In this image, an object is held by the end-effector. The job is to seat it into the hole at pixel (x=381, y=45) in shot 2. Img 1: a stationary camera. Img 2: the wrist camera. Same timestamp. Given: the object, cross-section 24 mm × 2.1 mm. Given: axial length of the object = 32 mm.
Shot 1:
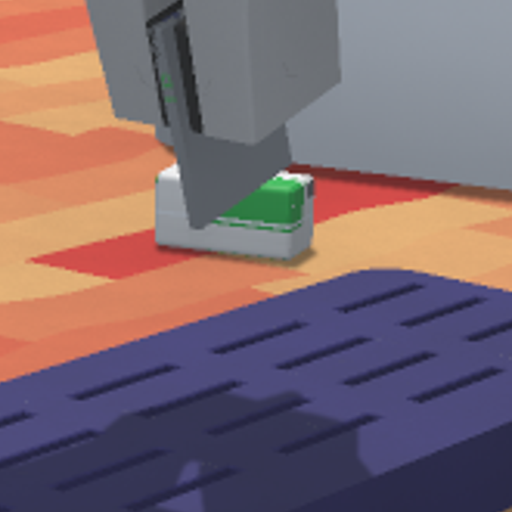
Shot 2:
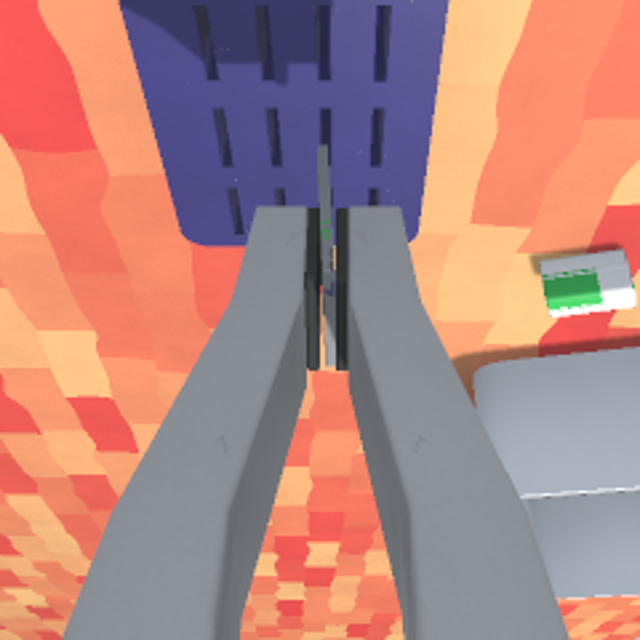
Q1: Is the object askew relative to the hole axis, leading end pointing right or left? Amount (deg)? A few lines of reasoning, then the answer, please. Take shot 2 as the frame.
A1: Leading end at (323, 190)
30 mm back along its center line: (329, 311)
If it were straight, that would be at (320, 337)
The difference has a component of 11.0 px right
At about 5.72 px/mm, that's 11.0 / 5.72 = 1.9 mm
Its rear end leans asin(1.9 / 30) = 4° that way, so its leading end points left
=> left, 4°

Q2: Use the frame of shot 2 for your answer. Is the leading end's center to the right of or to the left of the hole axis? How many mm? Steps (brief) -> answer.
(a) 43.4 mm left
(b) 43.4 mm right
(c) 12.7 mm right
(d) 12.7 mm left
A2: Leading end at (323, 190), hole at (381, 45)
Gap along the axis ≈ 29.2 mm
Pushed straight in, it lands at (325, 80)
Its miss has a component of 56.2 px left
Scale that way ≈ 4.44 px/mm
Offset = 56.2 / 4.44 = 12.7 mm
=> d

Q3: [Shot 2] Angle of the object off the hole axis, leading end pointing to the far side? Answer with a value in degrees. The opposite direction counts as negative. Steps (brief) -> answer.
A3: If it were straight, the object would be seen about 58° from end-on
It's seen about 42° from end-on
Its rear end leans 58 - 42 = 16° to the near side, so its leading end points to the far side
=> 16

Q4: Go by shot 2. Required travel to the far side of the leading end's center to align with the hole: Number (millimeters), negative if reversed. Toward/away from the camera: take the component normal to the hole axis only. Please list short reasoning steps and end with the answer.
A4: Shot 2: leading end at (323, 190), hole at (381, 45)
Shot 1: leading end at (242, 196), hole at (125, 381)
Let g be the gap along the axis, d the offset away from shot 2's camera, and s the offset to the right in shot 2
s ≈ -12.7 mm
In shot 2 it looks 29.1 mm out along the axis: 0.74 g + 0.67 d + 0.03 s = 29.1
In shot 1 it looks 28.4 mm out along the axis: 0.96 g + 0.23 d + 0.17 s = 28.4
Solving: g = 29.0 mm, d = 12.0 mm
=> -12.0
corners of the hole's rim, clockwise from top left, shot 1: (67, 396), (168, 363), (181, 366), (80, 400)
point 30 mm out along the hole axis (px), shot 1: (129, 190)
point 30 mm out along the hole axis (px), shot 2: (386, 160)
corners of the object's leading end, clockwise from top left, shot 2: (316, 144), (327, 144), (329, 233), (319, 234)
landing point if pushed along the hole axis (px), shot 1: (236, 381)

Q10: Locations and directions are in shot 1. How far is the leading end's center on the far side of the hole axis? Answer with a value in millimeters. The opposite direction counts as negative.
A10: 1.8

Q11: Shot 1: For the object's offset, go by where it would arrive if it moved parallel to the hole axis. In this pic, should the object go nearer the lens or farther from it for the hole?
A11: Nearer
